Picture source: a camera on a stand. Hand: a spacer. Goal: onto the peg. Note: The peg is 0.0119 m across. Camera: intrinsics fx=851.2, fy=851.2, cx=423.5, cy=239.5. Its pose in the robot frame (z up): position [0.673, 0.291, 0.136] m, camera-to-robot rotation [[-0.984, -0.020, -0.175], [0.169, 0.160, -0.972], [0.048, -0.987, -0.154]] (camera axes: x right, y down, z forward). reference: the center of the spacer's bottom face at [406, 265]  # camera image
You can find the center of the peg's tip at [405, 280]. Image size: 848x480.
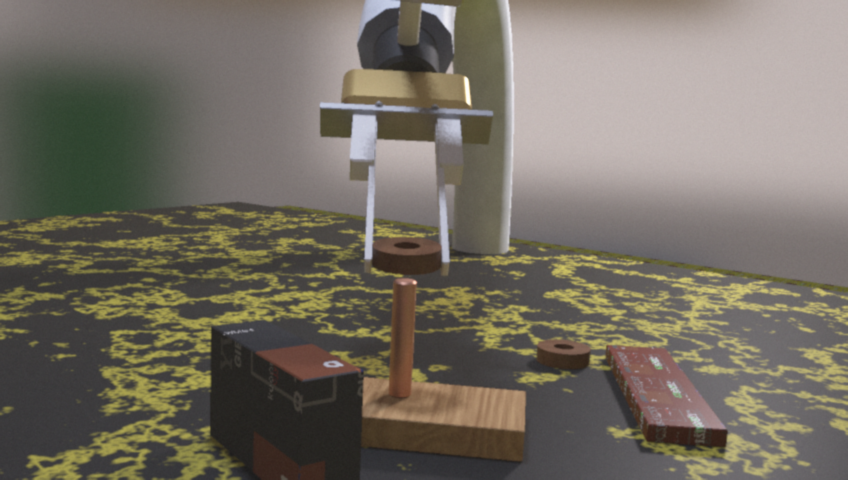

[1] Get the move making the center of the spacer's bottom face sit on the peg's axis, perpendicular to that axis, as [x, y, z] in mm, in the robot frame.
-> [0.3, 0.0, 0.0]
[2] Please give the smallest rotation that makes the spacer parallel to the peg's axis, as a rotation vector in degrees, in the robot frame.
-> [5, -1, 0]
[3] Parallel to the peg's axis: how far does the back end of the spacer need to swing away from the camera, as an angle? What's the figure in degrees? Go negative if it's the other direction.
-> 6
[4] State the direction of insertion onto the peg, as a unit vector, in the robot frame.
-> [0.00, 0.00, -1.00]
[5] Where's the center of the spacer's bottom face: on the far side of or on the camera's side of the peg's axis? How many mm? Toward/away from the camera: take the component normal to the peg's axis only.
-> Unclear from this view: probably between 7.0 mm to the camera's side and 4.0 mm to the far side. I'd look again from closer, or from another side.
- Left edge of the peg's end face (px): [395, 279]
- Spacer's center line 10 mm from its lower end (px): [407, 246]
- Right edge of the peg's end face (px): [414, 280]
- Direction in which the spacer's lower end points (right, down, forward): [-0.04, 0.97, 0.25]
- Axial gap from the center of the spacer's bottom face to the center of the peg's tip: 7.9 mm
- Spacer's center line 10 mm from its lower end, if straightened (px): [407, 245]
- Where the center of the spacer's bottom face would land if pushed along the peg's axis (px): [405, 280]
